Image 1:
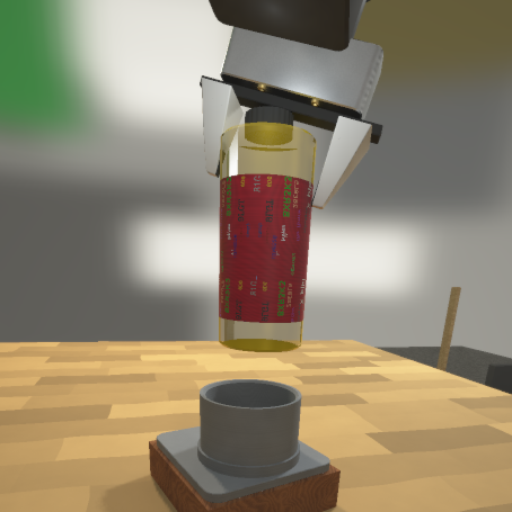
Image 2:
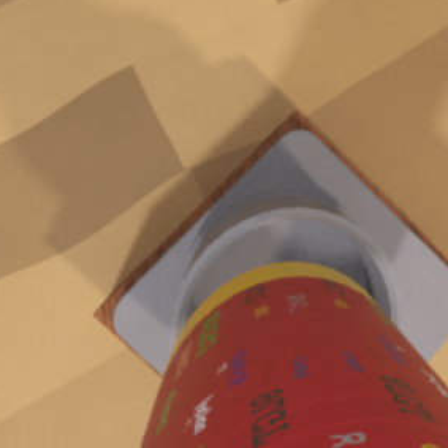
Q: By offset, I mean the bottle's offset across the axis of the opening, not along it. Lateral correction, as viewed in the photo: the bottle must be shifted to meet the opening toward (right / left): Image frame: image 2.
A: Right
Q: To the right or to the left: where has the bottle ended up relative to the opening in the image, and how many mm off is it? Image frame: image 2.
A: To the left, 5.4 mm
